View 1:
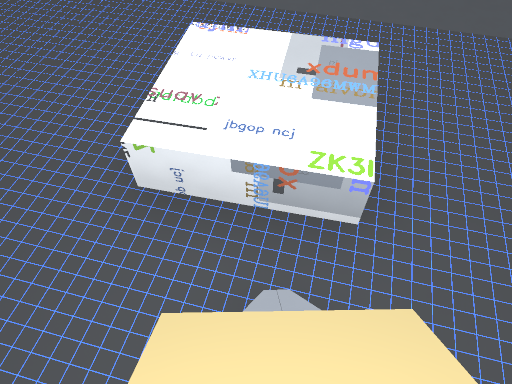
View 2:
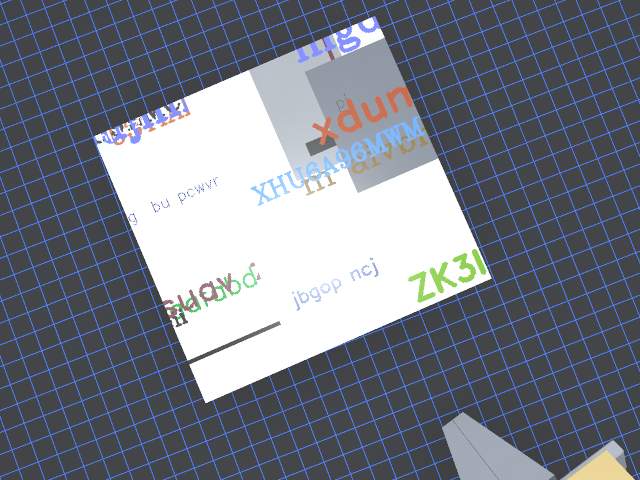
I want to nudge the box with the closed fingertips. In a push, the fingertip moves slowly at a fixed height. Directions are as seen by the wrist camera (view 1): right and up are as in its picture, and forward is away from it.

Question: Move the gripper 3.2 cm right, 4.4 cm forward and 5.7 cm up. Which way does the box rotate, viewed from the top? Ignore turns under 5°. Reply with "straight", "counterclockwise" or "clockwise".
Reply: counterclockwise

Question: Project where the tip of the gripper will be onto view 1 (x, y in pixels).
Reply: (328, 182)

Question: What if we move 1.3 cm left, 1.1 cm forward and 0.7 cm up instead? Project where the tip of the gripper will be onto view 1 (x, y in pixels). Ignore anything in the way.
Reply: (249, 285)

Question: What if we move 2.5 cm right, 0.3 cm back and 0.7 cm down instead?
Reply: (332, 324)

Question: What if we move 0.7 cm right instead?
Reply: (291, 306)

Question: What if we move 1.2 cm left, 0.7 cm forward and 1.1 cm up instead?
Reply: (250, 279)
